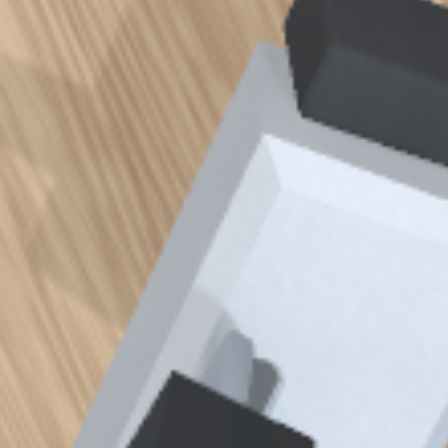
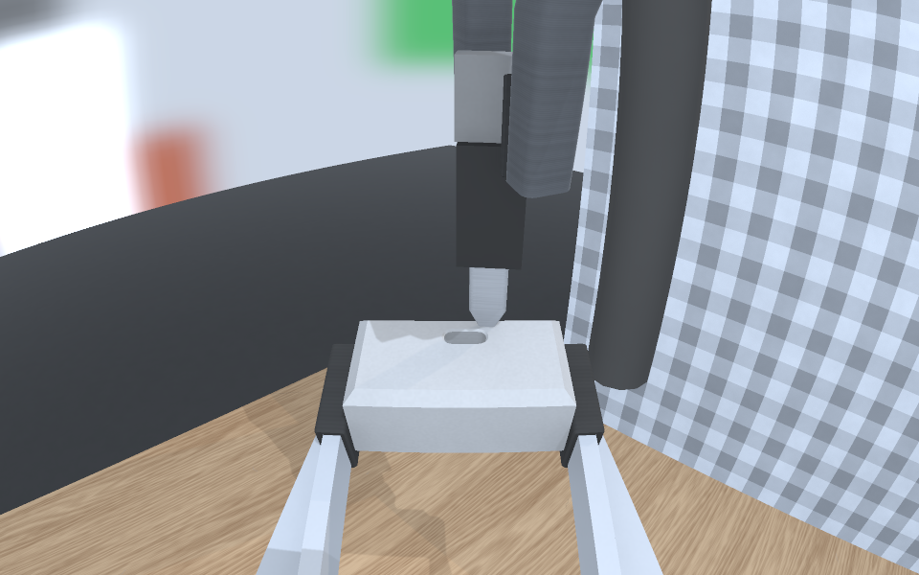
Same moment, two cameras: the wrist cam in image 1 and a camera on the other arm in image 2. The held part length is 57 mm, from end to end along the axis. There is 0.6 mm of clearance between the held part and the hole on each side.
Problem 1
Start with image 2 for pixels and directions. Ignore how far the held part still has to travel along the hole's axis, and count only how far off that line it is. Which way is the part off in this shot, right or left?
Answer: It's off to the right.
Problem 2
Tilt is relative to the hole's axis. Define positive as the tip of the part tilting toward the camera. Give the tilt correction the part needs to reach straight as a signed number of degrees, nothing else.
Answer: -6
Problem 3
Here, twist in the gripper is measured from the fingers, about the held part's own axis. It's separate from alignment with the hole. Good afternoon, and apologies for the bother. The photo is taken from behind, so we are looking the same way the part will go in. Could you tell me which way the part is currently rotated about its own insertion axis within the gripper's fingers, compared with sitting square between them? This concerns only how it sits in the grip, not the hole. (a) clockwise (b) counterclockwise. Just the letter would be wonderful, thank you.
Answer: a
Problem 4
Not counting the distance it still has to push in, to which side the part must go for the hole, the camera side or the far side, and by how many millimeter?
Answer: To the camera side, 3.5 mm.
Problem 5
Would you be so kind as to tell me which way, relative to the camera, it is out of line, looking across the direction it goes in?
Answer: Away from the camera
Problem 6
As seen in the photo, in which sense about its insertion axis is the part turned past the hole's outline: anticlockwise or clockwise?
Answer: clockwise
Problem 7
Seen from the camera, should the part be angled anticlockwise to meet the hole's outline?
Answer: Yes
